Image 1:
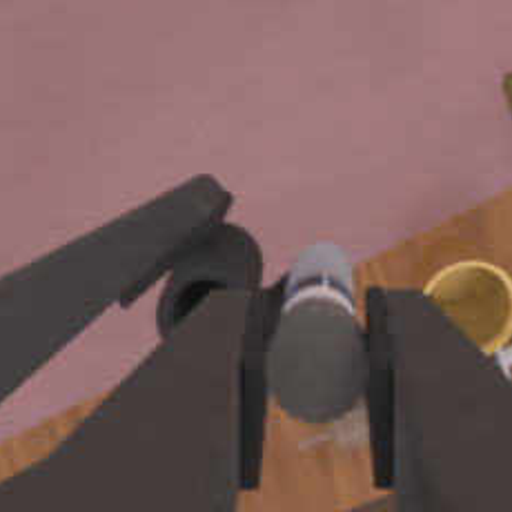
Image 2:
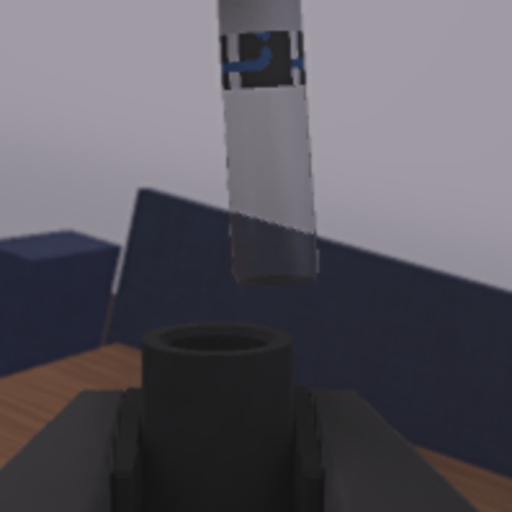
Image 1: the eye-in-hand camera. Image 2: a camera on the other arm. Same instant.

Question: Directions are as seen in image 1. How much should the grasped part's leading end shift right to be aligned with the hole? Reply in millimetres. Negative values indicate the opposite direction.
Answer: -16

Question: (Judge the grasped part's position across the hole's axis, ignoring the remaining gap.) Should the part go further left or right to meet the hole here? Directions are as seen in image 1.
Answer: left

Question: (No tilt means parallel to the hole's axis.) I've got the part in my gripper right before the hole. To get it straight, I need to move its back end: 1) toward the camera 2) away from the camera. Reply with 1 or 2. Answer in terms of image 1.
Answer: 2

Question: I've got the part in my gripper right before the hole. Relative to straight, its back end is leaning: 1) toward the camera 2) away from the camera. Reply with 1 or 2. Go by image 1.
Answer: 1

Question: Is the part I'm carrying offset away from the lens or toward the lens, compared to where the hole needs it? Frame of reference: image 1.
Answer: It's offset toward the lens.

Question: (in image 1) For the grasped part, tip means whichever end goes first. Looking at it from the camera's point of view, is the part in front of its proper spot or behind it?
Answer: front
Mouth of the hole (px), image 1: [205, 315]
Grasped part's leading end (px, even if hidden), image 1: [321, 274]
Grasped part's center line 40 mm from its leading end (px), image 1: [317, 358]
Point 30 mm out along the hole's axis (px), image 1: [179, 399]
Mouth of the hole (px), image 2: [217, 337]
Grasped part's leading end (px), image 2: [276, 280]
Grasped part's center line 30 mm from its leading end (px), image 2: [259, 9]
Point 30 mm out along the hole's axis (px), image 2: [216, 28]
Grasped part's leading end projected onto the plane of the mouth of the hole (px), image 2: [276, 303]
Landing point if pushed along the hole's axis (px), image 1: [321, 269]

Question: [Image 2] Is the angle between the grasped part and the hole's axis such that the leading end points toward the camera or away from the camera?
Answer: Toward

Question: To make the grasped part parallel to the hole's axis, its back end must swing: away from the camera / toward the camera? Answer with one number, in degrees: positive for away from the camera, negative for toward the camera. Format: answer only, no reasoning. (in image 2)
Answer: -2.2
